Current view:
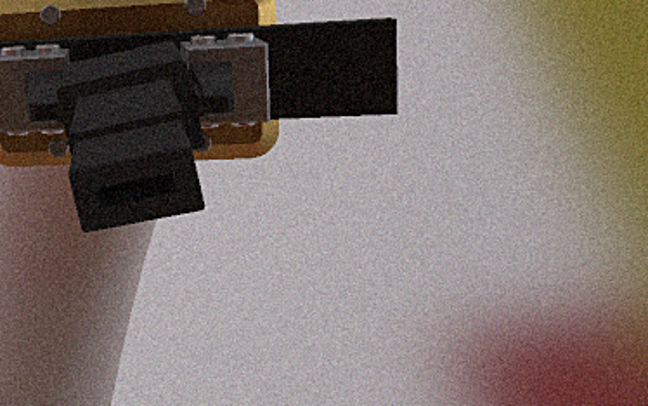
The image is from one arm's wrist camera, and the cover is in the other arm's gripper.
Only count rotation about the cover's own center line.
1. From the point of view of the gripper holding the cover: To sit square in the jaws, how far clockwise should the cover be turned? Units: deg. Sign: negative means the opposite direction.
-10
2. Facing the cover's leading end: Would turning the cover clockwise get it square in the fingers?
Yes
